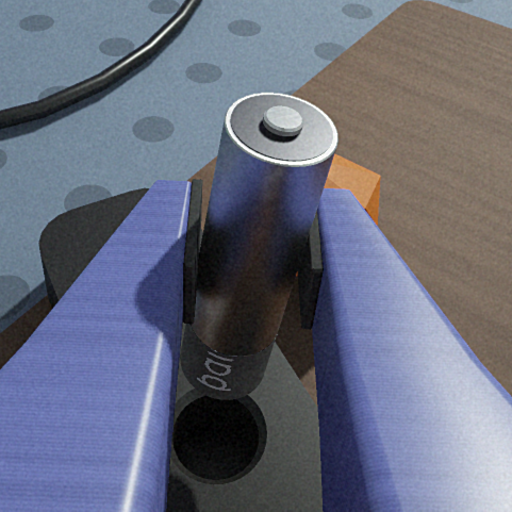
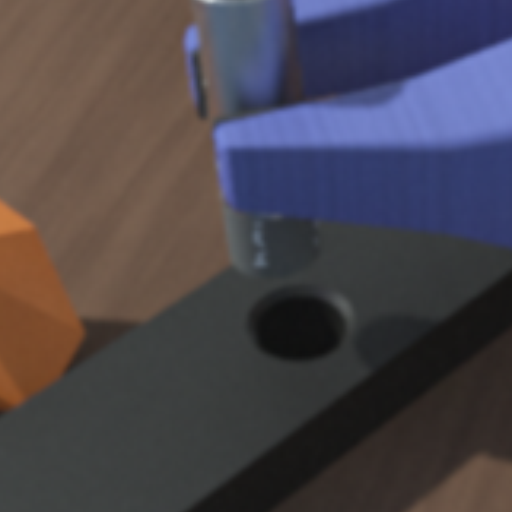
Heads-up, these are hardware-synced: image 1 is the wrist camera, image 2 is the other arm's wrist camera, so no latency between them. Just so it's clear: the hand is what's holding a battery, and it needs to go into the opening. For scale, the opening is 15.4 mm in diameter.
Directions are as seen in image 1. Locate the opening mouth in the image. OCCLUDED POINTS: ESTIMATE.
[216, 431]
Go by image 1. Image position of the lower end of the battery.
[222, 360]
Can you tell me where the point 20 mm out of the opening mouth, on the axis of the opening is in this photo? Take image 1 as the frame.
[220, 365]
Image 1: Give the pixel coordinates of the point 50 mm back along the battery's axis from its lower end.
[282, 125]
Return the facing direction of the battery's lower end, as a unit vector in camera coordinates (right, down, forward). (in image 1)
[-0.16, 0.80, 0.58]
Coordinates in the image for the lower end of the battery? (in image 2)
[275, 252]
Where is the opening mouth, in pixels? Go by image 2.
[300, 322]
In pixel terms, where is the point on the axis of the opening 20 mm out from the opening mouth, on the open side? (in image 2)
[293, 236]
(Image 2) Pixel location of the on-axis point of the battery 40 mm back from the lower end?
[247, 35]
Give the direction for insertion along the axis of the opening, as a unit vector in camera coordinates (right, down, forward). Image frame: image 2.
[-0.03, 0.67, 0.74]
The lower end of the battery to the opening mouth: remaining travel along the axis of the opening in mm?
17 mm
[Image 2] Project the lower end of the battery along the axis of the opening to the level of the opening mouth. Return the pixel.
[282, 324]
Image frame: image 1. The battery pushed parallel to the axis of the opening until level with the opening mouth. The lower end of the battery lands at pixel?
[219, 414]
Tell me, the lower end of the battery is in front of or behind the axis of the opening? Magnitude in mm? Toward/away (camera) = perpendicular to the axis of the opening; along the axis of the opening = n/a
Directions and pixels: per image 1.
Behind, 3 mm
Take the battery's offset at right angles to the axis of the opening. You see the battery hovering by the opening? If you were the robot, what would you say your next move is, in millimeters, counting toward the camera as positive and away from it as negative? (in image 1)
+3 mm
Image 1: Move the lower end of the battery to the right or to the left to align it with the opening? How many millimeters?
0 mm
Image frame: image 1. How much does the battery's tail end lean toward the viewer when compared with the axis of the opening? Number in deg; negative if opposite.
-1
